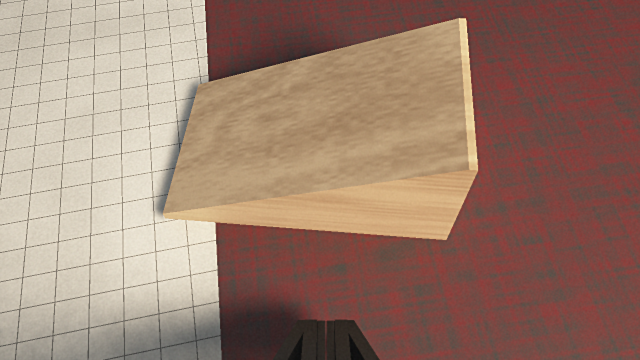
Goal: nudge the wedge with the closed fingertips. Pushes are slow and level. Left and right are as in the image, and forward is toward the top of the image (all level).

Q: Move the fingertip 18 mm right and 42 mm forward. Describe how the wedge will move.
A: It slides, and turns counterclockwise by about 10° (seen from above).

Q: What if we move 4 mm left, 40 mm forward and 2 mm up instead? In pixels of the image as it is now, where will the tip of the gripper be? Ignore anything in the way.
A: [310, 197]

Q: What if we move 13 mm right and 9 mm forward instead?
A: [375, 305]

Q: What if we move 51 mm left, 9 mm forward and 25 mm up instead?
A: [88, 269]
